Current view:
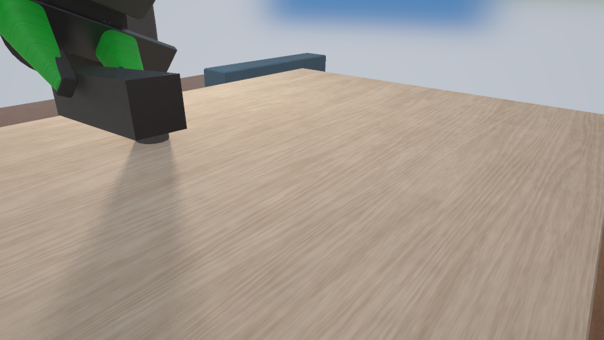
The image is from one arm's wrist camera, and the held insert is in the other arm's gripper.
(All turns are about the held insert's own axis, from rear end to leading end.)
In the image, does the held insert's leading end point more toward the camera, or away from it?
toward
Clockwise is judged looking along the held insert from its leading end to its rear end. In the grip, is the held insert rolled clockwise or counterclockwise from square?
counterclockwise
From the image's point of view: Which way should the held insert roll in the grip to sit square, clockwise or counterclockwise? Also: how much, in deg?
clockwise, 21 degrees
